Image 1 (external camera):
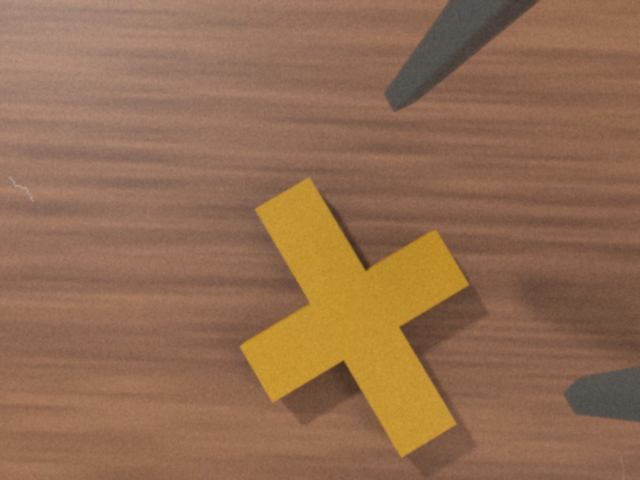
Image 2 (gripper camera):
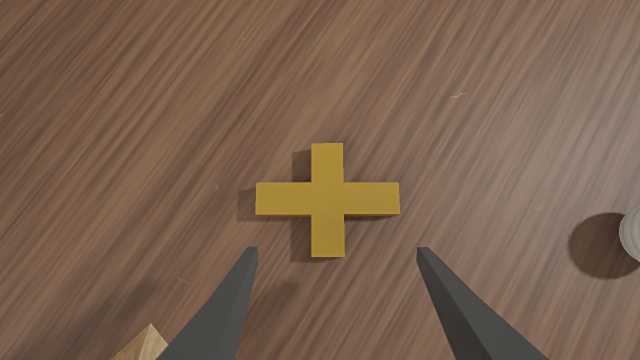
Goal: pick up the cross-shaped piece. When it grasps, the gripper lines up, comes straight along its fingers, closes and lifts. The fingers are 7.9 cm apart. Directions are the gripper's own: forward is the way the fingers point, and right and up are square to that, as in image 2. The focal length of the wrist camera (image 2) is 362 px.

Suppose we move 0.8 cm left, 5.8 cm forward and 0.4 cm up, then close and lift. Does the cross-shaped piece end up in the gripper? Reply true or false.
false
